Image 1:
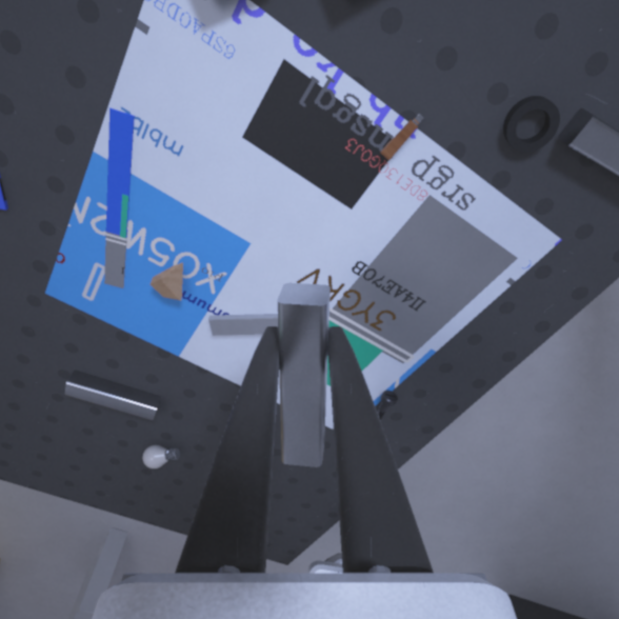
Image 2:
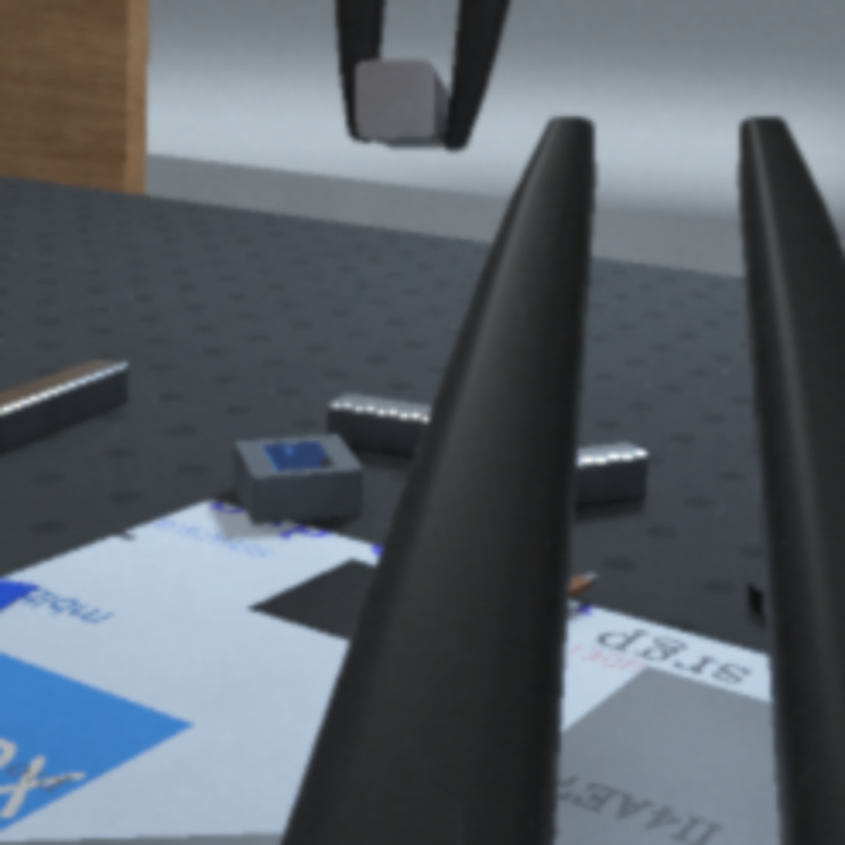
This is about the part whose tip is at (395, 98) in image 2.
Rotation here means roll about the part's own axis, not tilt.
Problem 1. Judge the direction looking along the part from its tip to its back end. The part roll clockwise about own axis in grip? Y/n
no
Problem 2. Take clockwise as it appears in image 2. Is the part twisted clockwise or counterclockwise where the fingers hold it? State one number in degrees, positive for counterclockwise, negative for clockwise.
7
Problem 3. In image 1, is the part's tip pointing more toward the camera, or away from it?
away
